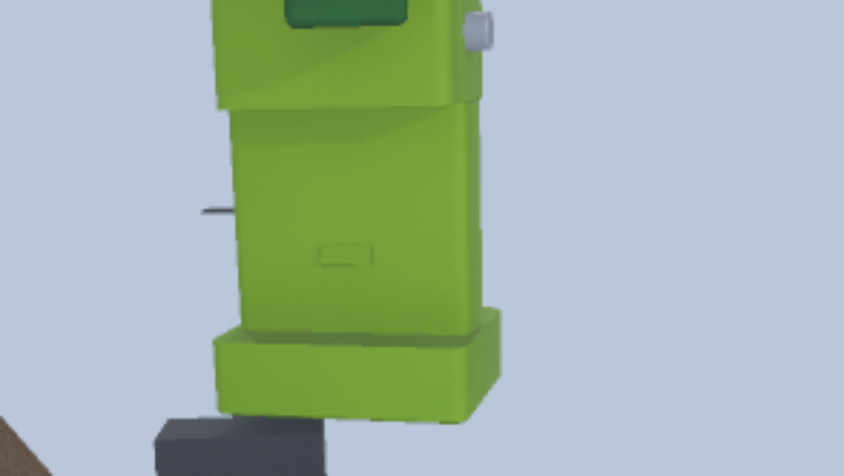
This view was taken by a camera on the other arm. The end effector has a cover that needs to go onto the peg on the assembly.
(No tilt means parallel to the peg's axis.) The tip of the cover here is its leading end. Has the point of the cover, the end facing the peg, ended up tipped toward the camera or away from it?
Away from it
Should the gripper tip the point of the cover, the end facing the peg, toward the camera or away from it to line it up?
Toward the camera
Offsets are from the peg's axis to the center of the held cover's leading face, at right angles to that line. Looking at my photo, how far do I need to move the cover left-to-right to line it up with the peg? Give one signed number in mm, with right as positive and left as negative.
-14 mm
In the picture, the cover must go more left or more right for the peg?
More left
